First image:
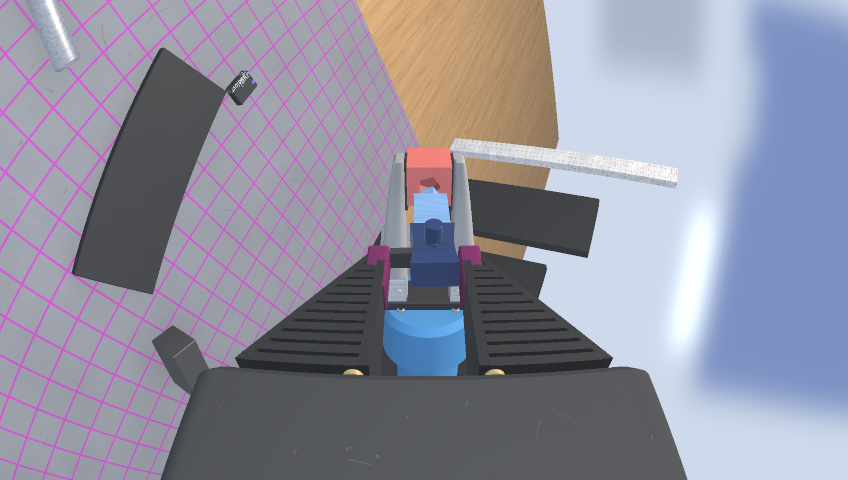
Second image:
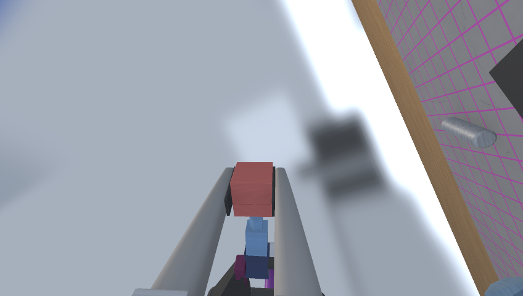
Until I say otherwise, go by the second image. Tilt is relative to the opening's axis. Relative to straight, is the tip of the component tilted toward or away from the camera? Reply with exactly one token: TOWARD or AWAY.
AWAY
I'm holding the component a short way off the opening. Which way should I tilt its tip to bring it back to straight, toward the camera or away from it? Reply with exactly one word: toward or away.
toward
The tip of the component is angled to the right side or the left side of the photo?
It is angled to the right side.
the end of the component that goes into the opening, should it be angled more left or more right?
left
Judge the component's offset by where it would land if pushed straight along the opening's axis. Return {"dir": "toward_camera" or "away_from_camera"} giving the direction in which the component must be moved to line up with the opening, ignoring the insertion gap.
{"dir": "toward_camera"}
